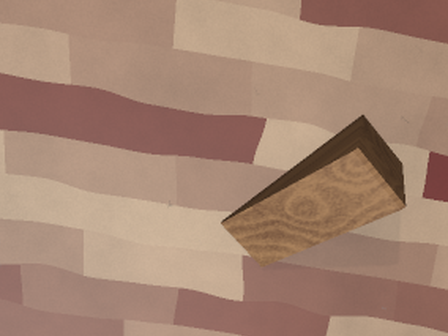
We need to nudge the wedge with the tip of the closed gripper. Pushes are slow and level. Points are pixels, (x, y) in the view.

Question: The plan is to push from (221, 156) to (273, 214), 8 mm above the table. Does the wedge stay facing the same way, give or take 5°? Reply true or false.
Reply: false
